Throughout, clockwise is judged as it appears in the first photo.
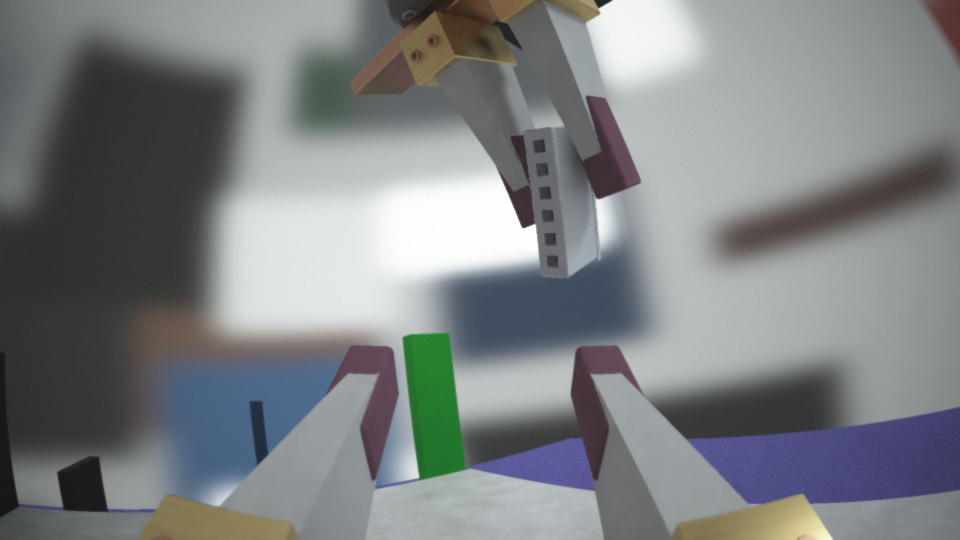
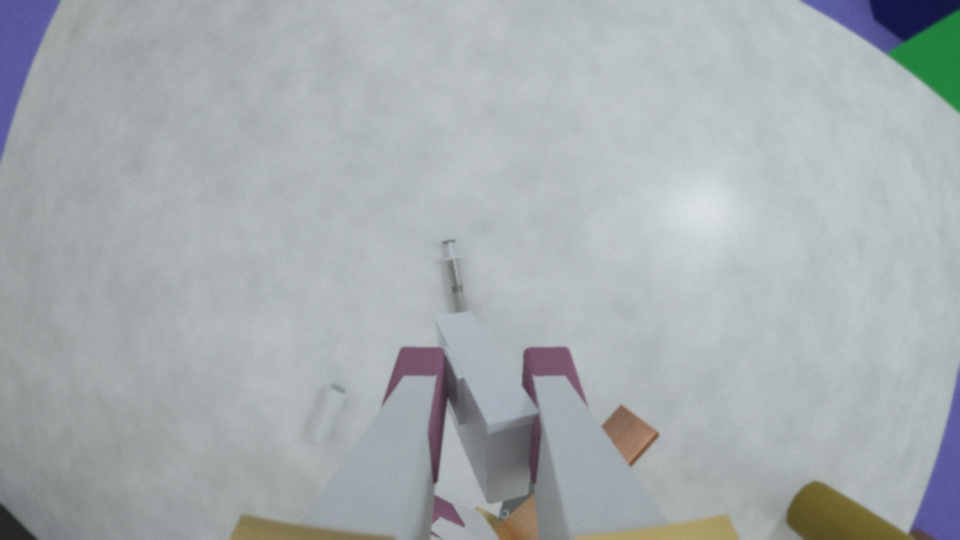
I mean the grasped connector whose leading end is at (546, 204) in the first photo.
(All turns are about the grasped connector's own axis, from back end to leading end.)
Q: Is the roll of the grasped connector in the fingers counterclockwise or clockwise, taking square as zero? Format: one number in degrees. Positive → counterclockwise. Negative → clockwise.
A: -17.8
